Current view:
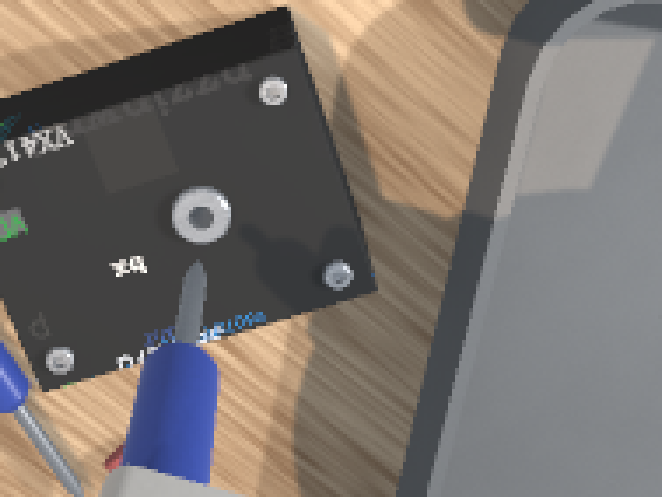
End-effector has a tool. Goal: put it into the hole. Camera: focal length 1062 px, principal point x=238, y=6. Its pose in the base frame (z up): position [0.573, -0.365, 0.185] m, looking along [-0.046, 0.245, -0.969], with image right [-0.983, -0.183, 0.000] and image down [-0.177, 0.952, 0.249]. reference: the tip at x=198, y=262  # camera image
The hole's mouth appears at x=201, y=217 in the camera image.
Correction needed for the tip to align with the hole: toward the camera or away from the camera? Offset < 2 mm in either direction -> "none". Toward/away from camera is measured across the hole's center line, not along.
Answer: away
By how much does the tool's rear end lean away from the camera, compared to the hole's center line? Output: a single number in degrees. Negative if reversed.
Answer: -1
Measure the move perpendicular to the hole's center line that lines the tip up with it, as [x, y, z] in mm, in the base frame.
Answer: [-0.2, 3.3, 0.0]
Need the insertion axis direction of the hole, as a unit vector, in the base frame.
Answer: [0.00, 0.00, -1.00]
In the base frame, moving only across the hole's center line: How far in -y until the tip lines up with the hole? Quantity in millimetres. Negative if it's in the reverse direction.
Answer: -3.3
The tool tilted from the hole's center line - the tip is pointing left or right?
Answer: right
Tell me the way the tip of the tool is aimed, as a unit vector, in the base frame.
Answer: [-0.04, 0.01, -1.00]
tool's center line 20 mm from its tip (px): x=186, y=339
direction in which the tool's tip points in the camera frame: [0.04, -0.24, 0.97]
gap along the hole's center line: 21.0 mm
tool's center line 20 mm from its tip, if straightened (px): x=192, y=341
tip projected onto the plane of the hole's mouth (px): x=203, y=198
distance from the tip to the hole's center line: 3.3 mm
